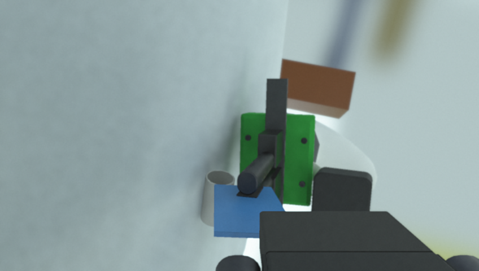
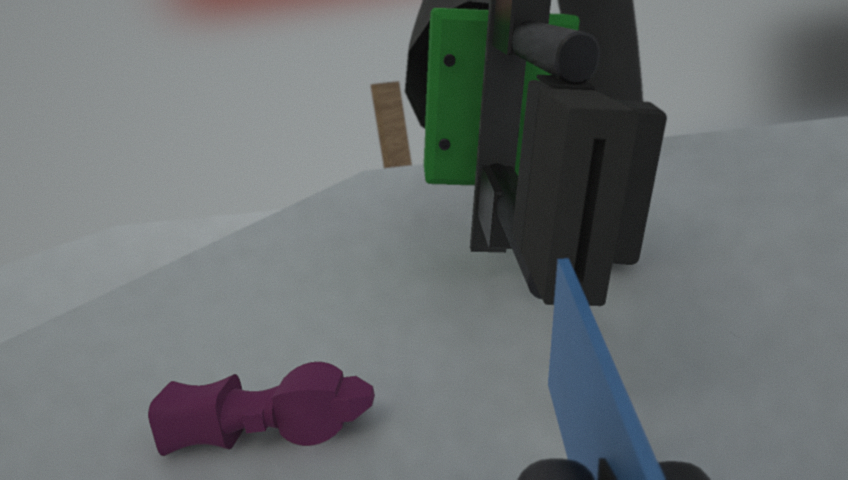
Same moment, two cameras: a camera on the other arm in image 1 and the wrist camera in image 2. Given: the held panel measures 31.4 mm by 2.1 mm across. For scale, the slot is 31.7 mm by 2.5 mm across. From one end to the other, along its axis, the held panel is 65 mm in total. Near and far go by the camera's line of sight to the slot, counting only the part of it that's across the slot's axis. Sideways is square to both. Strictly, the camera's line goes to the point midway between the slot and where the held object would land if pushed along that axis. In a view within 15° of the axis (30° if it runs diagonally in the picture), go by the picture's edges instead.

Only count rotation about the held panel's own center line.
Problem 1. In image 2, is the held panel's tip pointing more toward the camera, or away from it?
Away
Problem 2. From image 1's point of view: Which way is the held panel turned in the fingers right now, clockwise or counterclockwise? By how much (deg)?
Clockwise, 3°
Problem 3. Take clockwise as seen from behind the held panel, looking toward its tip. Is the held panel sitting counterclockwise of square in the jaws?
Yes
